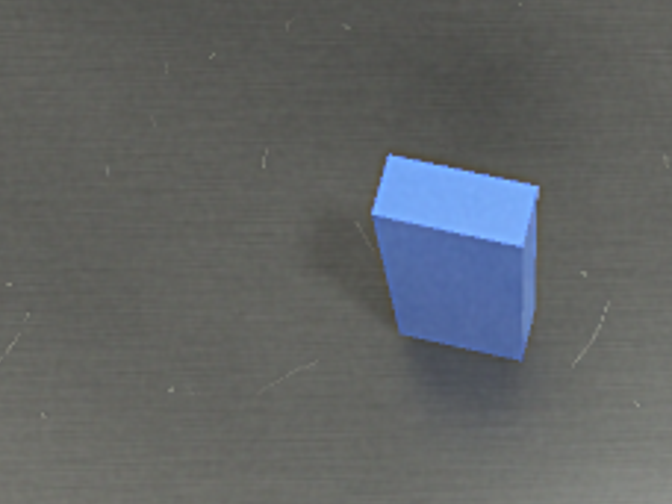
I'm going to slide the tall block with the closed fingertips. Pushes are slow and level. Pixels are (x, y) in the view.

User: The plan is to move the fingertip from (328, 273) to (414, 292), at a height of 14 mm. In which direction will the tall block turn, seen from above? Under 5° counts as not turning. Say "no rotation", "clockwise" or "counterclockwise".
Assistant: no rotation

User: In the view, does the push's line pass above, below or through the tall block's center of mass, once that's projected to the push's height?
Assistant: Through it

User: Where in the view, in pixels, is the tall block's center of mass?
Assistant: (461, 267)

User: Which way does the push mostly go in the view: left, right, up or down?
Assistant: right
